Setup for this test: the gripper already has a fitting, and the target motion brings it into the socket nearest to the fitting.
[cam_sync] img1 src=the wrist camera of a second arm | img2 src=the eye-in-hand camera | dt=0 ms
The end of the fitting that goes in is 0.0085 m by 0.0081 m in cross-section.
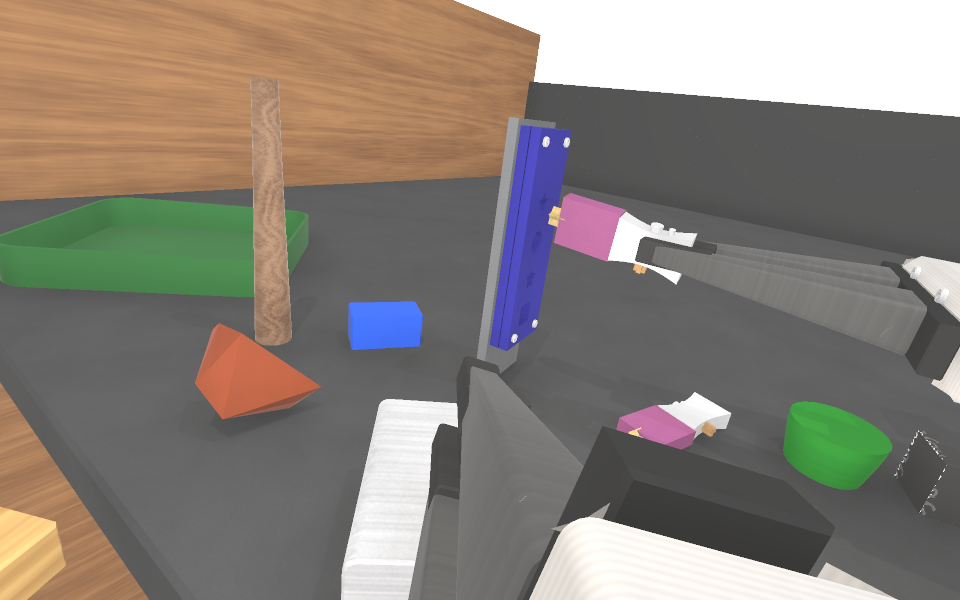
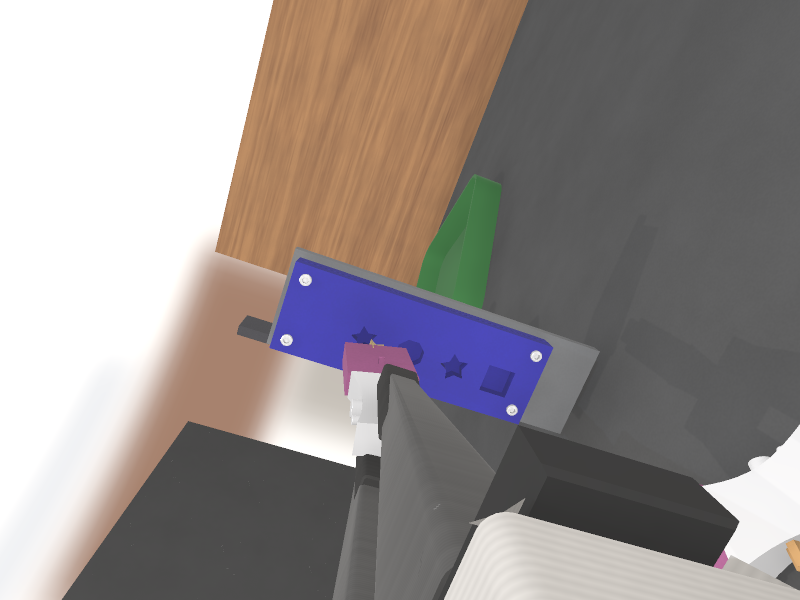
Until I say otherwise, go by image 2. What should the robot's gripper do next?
Tilt the fitting's back end 5.5 deg left, pivoting on its tip. Turn it 10.4 deg clockwise, as seen from its back end. Move the fitting 3.6 mm left and 2.1 mm toward the camera. Then slide it straight in.
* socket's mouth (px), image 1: (543, 203)
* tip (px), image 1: (551, 214)
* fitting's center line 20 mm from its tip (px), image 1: (591, 228)
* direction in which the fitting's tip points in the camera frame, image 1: [-0.84, -0.36, 0.40]
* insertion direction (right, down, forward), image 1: [-0.85, -0.28, 0.44]
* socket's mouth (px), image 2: (364, 339)
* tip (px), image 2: (373, 349)
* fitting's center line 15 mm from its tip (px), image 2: (377, 365)
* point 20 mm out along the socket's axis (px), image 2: (362, 358)
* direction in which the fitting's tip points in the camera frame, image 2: [-0.15, -0.27, 0.95]
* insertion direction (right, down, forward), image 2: [-0.05, -0.25, 0.97]
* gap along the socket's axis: 5.7 mm
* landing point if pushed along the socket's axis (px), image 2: (373, 344)
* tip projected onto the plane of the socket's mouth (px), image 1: (540, 212)
